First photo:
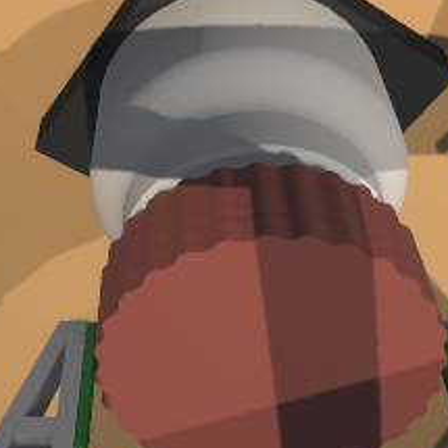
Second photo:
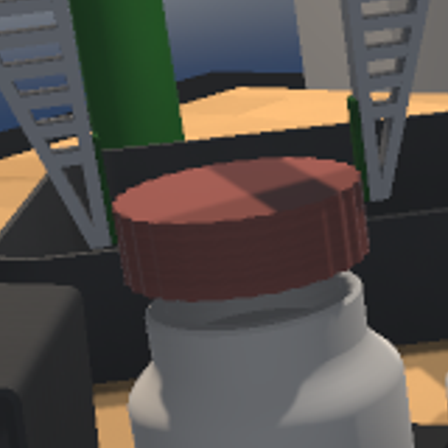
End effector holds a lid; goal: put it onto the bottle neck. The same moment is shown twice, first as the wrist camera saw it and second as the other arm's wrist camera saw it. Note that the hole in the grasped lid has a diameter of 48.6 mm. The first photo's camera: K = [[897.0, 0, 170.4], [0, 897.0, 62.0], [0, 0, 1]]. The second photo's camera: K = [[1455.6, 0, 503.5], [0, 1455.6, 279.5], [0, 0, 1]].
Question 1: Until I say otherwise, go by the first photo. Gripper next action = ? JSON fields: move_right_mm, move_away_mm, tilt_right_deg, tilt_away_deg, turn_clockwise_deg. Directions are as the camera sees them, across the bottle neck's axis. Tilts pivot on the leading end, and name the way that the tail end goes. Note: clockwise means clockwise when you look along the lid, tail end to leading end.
{"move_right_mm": 0.0, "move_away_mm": 0.1, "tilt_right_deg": 0, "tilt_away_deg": 0, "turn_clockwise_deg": 0}
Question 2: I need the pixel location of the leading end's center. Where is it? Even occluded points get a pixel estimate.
(260, 290)
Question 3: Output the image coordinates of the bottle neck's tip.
(257, 259)
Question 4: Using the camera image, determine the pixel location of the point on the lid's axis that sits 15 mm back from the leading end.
(269, 361)
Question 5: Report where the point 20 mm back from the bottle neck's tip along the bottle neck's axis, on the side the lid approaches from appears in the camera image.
(267, 347)
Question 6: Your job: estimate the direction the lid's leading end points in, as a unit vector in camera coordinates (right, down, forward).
[0.00, -0.51, 0.86]
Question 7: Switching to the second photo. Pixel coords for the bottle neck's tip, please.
(253, 294)
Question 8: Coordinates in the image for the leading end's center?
(248, 260)
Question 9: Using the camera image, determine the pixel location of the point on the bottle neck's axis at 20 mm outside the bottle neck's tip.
(240, 207)
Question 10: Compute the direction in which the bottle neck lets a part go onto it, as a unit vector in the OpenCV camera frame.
[0.09, 0.95, 0.31]
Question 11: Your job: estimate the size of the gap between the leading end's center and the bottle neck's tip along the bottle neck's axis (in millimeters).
7.8 mm
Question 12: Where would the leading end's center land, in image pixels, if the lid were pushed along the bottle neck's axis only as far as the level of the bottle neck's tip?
(253, 293)
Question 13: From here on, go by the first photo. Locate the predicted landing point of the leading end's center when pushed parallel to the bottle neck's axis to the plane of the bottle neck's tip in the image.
(257, 258)
